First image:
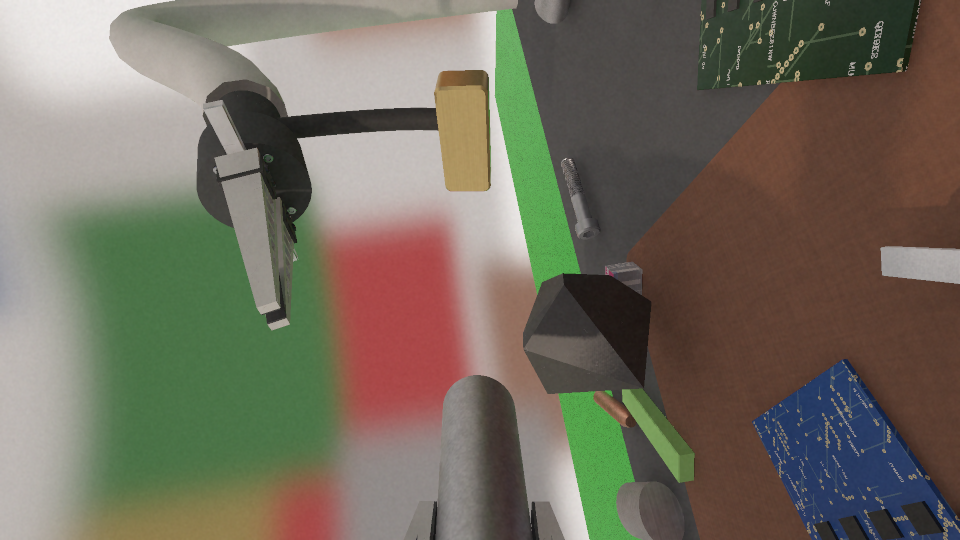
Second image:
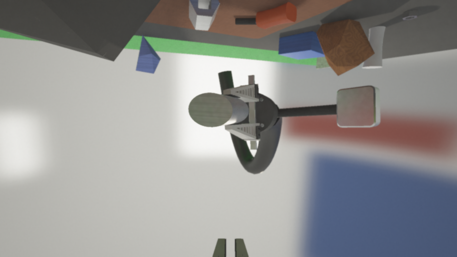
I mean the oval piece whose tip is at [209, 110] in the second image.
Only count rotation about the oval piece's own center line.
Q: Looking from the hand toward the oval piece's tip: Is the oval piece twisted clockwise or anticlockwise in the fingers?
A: Anticlockwise
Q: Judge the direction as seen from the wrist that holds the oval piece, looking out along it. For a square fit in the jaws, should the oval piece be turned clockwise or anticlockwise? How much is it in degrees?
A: Clockwise, 6°
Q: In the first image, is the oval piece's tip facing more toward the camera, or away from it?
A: Away
